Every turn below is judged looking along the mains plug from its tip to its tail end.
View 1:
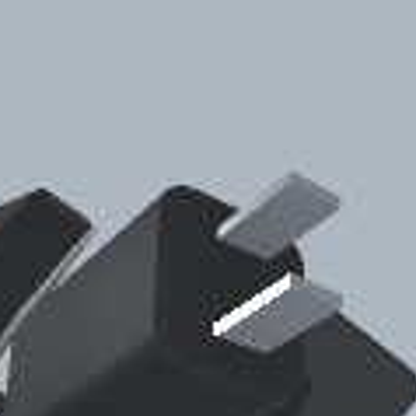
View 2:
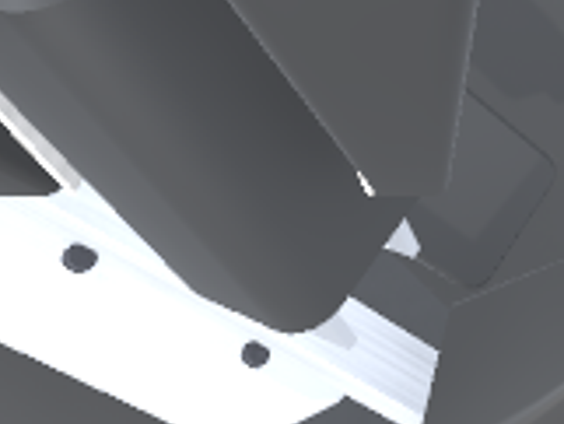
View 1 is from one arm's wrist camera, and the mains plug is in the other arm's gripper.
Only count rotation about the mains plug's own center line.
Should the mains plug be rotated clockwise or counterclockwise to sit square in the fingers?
clockwise
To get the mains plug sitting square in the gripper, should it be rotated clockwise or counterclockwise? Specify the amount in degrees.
clockwise, 24.6 degrees
